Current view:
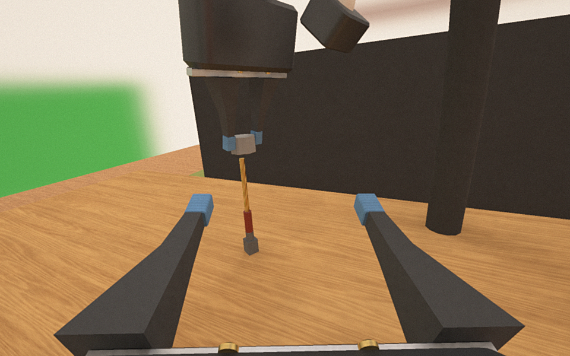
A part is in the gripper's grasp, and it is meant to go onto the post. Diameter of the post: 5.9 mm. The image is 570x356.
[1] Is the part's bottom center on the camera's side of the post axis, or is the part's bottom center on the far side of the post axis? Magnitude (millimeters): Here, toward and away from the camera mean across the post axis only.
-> Can't tell exactly from this view: probably between 15.0 mm to the camera's side and 6.0 mm to the far side. I'd look again from closer, or from another side.
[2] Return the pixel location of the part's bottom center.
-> (243, 151)
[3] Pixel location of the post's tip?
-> (241, 158)
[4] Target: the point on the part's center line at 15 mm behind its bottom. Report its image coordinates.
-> (242, 138)
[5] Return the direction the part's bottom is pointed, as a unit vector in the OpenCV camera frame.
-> [0.07, 0.95, 0.31]
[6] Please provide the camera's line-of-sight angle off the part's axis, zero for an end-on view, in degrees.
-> 78 deg
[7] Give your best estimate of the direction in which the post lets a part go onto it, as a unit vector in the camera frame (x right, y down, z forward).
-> [0.05, 0.95, 0.31]
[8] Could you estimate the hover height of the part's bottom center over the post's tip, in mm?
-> 9.6 mm
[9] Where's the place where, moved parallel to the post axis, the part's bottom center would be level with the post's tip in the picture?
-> (244, 160)
